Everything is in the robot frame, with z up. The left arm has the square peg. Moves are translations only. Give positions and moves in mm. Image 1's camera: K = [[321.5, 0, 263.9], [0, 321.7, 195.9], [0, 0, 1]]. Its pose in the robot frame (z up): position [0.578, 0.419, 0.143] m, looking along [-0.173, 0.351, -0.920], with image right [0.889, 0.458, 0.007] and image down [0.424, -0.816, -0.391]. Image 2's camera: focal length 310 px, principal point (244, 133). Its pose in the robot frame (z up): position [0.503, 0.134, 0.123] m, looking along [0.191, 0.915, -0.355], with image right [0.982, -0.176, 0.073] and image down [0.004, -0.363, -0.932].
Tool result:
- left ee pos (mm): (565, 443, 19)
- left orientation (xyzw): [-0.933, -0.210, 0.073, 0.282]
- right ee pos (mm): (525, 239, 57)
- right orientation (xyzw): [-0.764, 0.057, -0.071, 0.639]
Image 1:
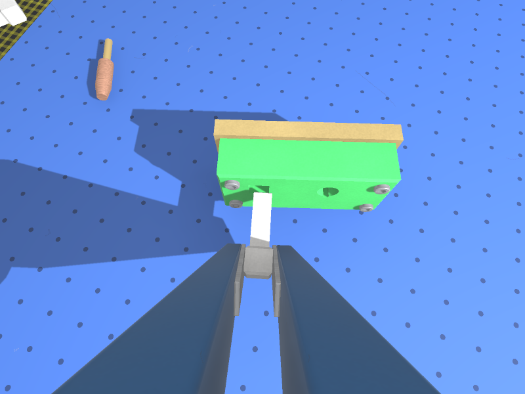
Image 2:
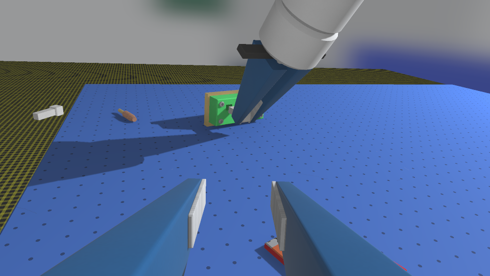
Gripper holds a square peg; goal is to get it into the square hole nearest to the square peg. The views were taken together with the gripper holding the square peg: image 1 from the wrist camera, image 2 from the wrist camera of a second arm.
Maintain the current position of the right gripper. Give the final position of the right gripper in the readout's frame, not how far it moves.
(525, 239, 57)
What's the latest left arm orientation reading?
[-0.933, -0.210, 0.073, 0.282]
